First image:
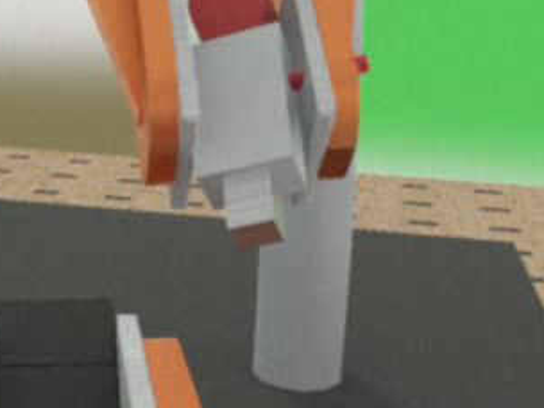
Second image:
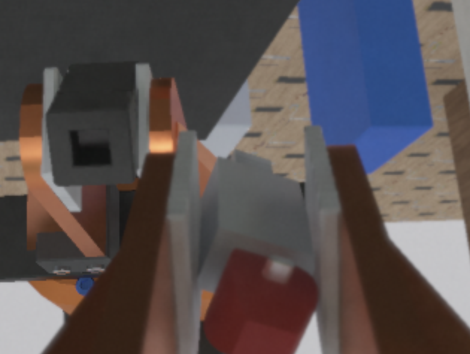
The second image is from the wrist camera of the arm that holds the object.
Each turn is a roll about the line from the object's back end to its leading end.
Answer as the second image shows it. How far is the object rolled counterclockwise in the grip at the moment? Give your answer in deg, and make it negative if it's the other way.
-23
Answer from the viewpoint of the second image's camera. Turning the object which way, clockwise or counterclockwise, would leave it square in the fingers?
Counterclockwise
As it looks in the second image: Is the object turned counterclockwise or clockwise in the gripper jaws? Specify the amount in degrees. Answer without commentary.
Clockwise, 23°
